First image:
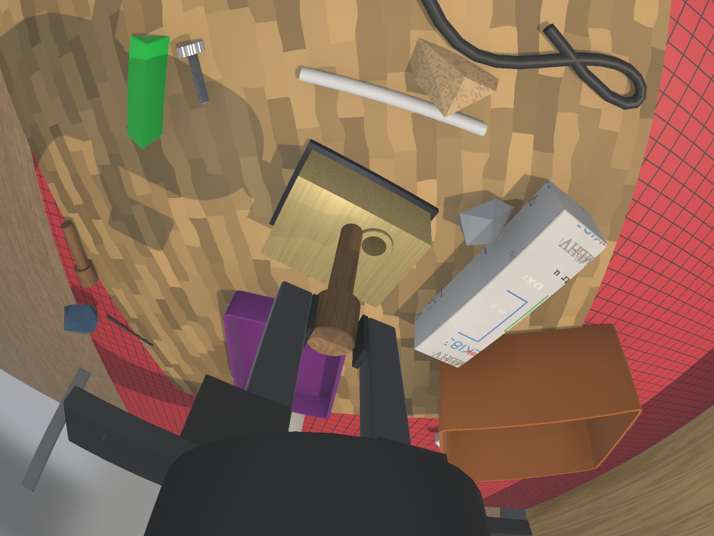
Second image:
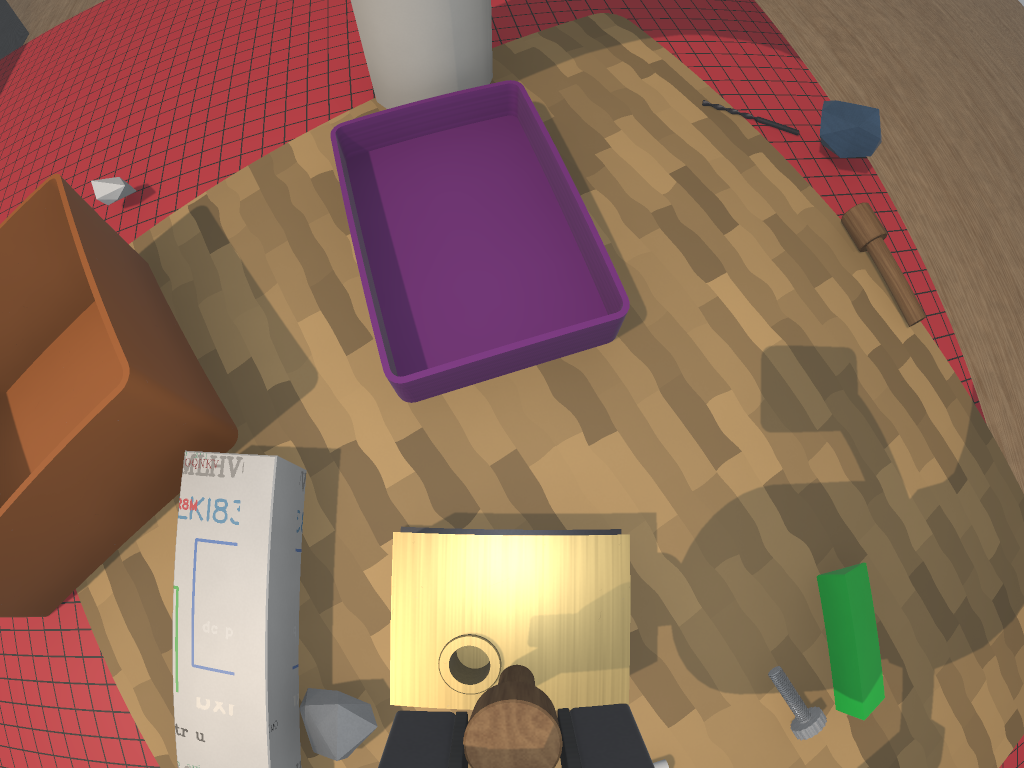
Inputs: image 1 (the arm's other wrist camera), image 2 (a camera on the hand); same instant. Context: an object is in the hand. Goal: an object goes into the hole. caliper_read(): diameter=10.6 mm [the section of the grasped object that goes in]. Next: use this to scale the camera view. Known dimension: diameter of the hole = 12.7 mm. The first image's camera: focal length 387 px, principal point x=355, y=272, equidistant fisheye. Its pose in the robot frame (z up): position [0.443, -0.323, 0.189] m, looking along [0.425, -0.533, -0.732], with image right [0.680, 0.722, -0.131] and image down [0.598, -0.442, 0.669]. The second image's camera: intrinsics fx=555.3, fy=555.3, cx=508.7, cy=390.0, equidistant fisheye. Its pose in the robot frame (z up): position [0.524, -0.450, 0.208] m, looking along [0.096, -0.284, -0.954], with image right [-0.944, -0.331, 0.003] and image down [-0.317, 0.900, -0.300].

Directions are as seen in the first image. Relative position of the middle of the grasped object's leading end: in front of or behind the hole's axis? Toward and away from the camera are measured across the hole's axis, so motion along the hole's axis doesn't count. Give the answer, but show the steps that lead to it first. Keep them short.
Tip at x=351, y=232, hole at x=373, y=246
Gap along the axis ≈ 3.5 mm
Pushed straight in, it lands at x=352, y=228
Its miss has a component of 14.1 px toward the viewer
Scale that way ≈ 1.59 px/mm
Offset = 14.1 / 1.59 = 8.9 mm
=> In front
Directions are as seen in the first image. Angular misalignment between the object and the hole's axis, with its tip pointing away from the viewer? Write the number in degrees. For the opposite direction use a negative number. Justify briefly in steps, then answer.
If it were straight, the object would be seen about 37° from end-on
It's seen about 39° from end-on
Its back end leans 39 - 37 = 2° away from the viewer, so its tip points toward the viewer
=> -2
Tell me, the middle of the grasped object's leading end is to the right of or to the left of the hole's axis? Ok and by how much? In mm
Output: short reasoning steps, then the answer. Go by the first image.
Tip at x=351, y=232, hole at x=373, y=246
Gap along the axis ≈ 3.5 mm
Pushed straight in, it lands at x=352, y=228
Its miss has a component of 24.1 px to the left
Scale that way ≈ 2.01 px/mm
Offset = 24.1 / 2.01 = 12.0 mm
=> Left, 12.0 mm
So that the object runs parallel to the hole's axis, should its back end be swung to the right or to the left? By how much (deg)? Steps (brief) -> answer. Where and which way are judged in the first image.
Tip at x=351, y=232
50 mm back along its center line: x=336, y=311
If it were straight, that would be at x=334, y=308
The difference has a component of 2.3 px to the right
At about 2.56 px/mm, that's 2.3 / 2.56 = 0.9 mm
Its back end leans asin(0.9 / 50) = 1° that way, so its tip points to the left
=> Left, 1°
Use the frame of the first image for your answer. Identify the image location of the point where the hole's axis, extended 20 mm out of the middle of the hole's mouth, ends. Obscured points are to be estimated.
x=369, y=273
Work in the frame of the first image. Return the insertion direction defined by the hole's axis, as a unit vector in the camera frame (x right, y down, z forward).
[0.13, -0.67, 0.73]
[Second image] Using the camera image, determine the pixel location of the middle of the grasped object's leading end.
x=516, y=681
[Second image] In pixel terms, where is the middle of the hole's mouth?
x=469, y=665
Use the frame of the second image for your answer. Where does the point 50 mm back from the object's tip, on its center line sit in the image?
x=514, y=725
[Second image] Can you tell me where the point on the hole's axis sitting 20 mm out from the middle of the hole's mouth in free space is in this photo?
x=464, y=678
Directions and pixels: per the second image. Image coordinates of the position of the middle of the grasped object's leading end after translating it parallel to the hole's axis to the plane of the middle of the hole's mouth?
x=516, y=679
